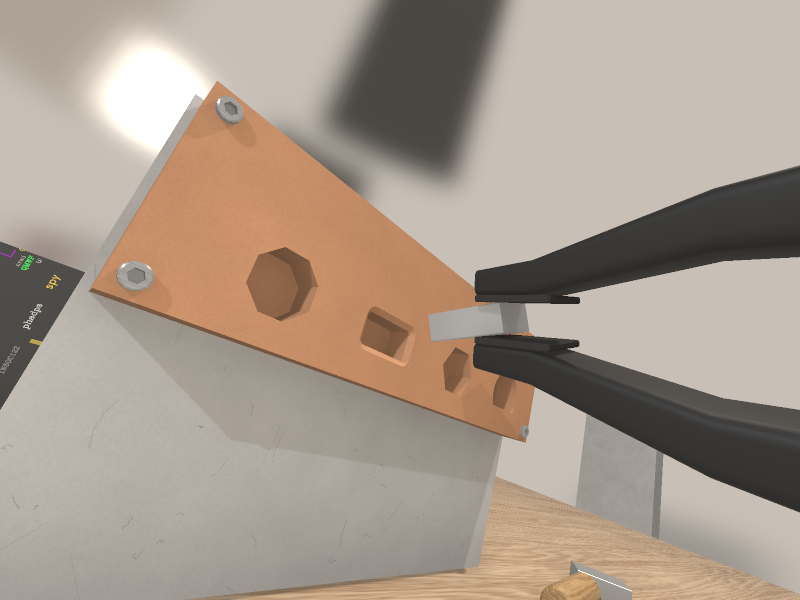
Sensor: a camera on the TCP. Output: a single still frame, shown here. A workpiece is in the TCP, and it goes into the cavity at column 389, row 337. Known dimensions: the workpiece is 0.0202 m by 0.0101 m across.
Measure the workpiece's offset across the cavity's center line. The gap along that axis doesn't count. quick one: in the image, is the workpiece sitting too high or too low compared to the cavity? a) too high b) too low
a

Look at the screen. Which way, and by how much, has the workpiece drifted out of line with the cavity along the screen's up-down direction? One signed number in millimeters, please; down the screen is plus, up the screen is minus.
-4.9 mm

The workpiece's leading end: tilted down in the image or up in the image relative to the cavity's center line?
down

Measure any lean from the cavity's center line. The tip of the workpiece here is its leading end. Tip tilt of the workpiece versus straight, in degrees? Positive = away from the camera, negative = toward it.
-3.9°

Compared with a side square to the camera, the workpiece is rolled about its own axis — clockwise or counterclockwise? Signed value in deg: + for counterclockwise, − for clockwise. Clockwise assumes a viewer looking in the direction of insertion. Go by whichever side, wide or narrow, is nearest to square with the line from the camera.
-3.2

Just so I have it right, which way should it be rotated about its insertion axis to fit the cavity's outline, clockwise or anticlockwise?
Clockwise

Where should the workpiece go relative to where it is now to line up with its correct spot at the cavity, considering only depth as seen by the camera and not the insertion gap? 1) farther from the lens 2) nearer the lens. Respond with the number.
2

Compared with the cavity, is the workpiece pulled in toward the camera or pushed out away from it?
Pushed out

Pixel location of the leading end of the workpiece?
[445, 327]

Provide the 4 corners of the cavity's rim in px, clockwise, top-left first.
[373, 310], [413, 332], [404, 362], [362, 342]

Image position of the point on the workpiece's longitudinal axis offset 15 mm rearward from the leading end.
[480, 322]

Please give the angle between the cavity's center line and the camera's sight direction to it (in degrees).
42.2 degrees

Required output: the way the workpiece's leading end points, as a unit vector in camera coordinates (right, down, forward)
[-0.74, 0.17, 0.65]

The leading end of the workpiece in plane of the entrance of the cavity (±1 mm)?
no

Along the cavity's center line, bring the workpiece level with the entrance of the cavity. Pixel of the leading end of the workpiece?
[421, 326]

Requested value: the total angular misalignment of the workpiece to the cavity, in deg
9.4 degrees
